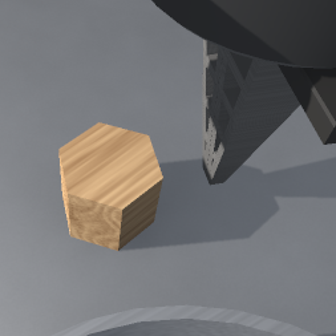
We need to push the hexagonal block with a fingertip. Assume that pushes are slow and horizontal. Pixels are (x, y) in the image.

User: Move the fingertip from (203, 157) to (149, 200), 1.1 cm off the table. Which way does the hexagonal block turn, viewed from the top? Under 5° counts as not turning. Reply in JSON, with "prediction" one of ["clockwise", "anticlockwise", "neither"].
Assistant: {"prediction": "clockwise"}
